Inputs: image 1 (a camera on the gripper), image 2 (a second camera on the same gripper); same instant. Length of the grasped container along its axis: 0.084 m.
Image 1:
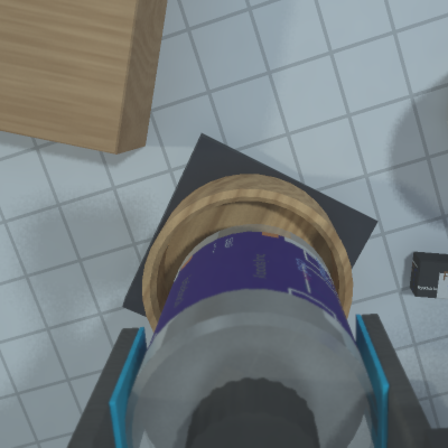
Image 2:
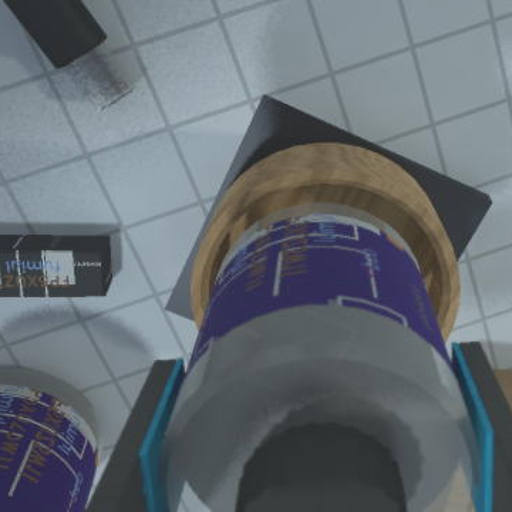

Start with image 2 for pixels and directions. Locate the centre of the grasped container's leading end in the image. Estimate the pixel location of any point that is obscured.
(320, 296)

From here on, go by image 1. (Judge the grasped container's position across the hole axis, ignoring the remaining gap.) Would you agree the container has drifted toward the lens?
No

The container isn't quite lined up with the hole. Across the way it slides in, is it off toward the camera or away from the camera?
away

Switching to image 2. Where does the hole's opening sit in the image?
(326, 297)

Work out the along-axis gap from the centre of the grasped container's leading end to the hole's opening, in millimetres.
2.9

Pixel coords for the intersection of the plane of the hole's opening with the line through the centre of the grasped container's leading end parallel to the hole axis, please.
(320, 291)

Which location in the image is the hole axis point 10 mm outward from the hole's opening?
(327, 315)

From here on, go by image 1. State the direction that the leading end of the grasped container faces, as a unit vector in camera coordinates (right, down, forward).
[-0.04, -0.21, 0.98]

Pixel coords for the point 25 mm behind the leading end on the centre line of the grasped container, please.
(253, 333)

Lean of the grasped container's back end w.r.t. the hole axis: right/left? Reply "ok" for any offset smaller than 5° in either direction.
ok

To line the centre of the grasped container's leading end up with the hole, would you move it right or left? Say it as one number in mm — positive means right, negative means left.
-1.9

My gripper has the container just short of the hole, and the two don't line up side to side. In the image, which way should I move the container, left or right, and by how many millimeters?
Left, 1.9 mm

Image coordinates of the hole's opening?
(248, 291)

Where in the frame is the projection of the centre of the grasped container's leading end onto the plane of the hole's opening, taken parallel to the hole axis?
(253, 296)

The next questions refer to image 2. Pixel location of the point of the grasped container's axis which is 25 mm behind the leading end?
(320, 345)

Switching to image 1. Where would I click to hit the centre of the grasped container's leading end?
(253, 299)

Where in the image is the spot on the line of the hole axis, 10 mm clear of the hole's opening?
(248, 303)
